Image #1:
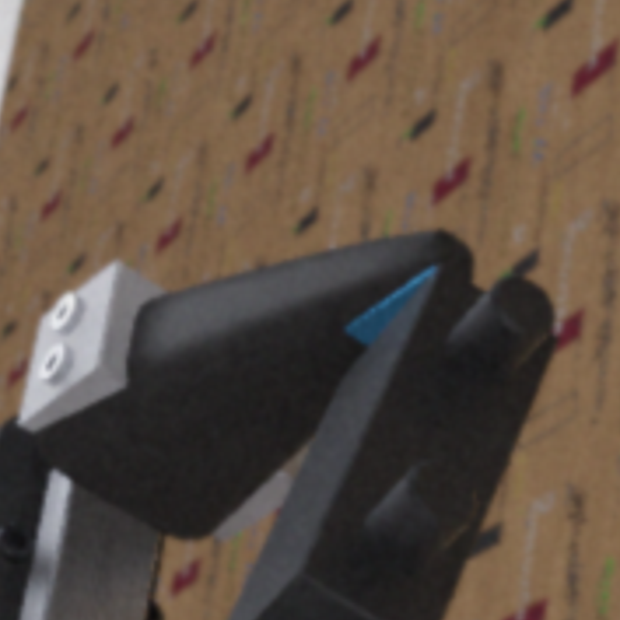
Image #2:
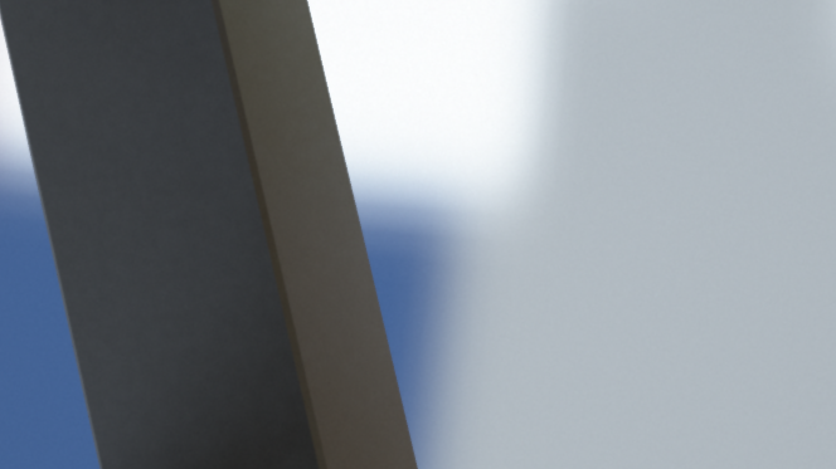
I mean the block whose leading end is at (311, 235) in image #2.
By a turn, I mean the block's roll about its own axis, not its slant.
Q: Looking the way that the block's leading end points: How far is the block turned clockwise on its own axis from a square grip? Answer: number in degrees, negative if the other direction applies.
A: -13.5
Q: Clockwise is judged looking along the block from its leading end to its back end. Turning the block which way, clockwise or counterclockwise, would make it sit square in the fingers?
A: Counterclockwise
